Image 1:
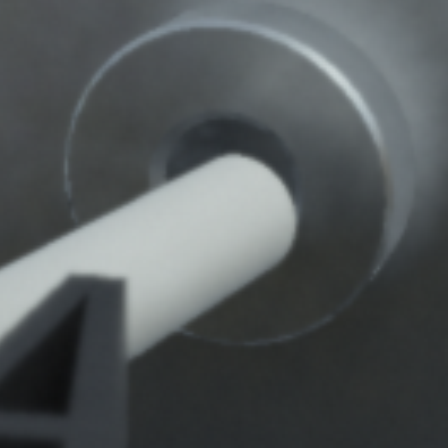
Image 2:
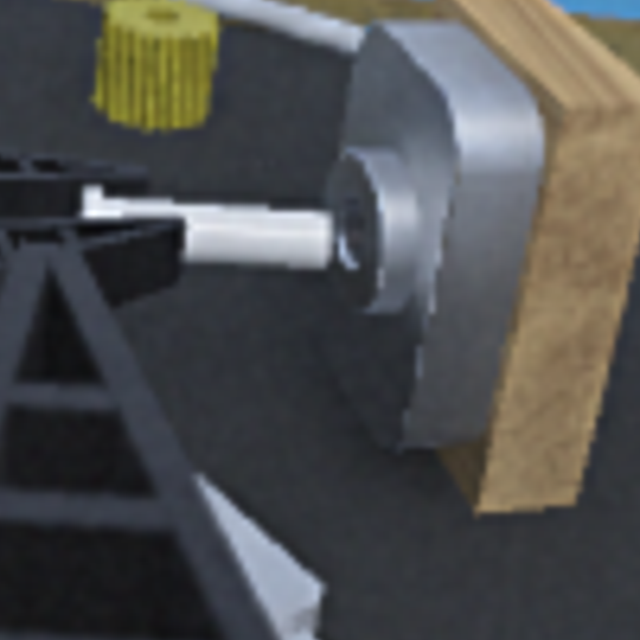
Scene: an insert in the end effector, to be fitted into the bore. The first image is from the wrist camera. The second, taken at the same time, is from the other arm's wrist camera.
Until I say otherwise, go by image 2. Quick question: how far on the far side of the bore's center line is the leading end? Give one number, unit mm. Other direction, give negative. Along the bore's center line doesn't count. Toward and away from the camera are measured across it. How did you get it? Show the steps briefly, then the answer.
Image 2: leading end at [324, 241], bore at [350, 231]
Image 1: leading end at [241, 214], bore at [225, 187]
Let g be the gap along the axis, d the offset away from image 2's camera, and s the offset downward in image 2
s ≈ 1.3 mm
In image 2 it looks 3.7 mm out along the axis: 0.92 g + 0.38 d = 3.7
In image 1 it looks 0.4 mm out along the axis: 0.48 g + 0.85 d + 0.22 s = 0.4
Solving: g = 5.2 mm, d = -2.8 mm
Answer: -2.8

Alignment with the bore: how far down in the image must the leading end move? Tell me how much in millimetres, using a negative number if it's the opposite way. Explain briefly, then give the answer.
Leading end at [324, 241], bore at [350, 231]
Gap along the axis ≈ 5.1 mm
Pushed straight in, it lands at [358, 239]
Its miss has a component of 9.2 px down in the image
Scale that way ≈ 7.2 px/mm
Offset = 9.2 / 7.2 = 1.3 mm
Answer: -1.3

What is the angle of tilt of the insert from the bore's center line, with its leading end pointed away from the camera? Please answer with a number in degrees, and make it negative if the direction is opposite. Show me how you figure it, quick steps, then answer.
If it were straight, the insert would be seen about 68° from end-on
It's seen about 78° from end-on
Its rear end leans 78 - 68 = 10° away from the camera, so its leading end points towards the camera
Answer: -10

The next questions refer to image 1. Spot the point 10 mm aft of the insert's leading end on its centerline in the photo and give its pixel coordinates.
[146, 269]

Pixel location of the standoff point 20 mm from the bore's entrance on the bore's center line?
[88, 308]

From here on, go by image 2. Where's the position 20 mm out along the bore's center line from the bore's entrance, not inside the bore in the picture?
[216, 236]

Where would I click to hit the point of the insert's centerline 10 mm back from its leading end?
[253, 236]

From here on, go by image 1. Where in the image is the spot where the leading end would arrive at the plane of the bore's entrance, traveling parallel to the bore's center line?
[270, 187]
